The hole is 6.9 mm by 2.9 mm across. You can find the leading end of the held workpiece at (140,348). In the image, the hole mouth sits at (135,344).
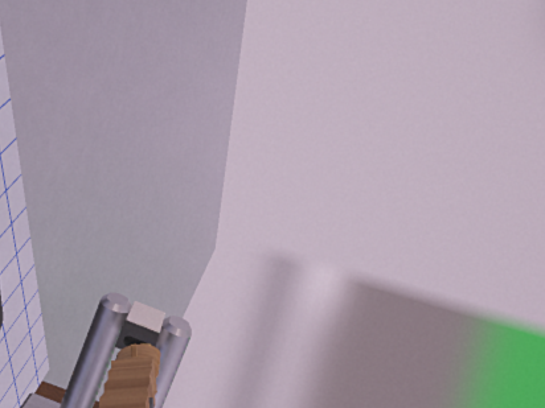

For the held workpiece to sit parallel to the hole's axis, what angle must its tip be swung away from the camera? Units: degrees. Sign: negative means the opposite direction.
-2
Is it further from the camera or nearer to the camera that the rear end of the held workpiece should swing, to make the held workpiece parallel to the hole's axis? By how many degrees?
Further, 2°
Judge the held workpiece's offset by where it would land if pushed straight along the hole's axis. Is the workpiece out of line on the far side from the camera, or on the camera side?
On the camera side, 3.1 mm.
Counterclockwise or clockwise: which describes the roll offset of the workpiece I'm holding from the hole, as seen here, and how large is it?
Counterclockwise, 26°.
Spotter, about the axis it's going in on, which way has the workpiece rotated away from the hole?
Counterclockwise
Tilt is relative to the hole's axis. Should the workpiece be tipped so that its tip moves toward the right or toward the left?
Its tip should move toward the right.
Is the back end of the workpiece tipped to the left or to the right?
right
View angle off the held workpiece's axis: 21°
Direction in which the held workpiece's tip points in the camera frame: [0.01, -0.14, 0.99]
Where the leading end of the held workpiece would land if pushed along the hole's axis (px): (144,335)
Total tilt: 4°
